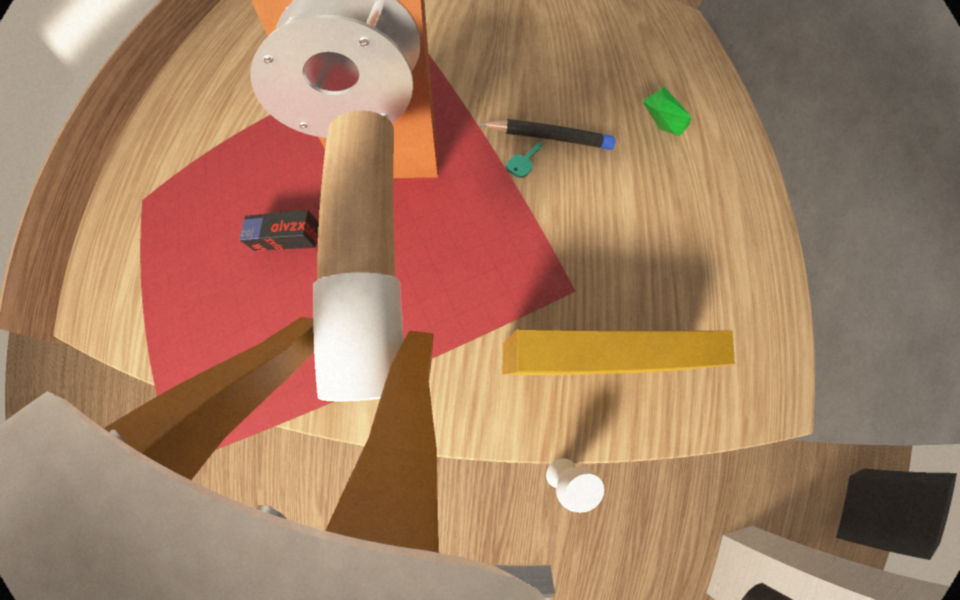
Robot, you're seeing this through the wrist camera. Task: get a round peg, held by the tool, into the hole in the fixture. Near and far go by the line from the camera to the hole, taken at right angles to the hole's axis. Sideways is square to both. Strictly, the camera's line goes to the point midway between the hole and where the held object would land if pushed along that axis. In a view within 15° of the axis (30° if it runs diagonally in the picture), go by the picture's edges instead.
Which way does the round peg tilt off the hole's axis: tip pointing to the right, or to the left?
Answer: left
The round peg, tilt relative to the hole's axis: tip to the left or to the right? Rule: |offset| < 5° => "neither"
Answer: left
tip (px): (360, 131)
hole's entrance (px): (330, 74)
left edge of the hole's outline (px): (302, 68)
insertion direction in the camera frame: [0.00, -0.97, 0.23]
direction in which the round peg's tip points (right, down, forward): [-0.09, -0.98, 0.16]
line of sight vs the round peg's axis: 52°
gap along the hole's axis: 36.6 mm
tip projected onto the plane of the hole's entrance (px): (374, 79)
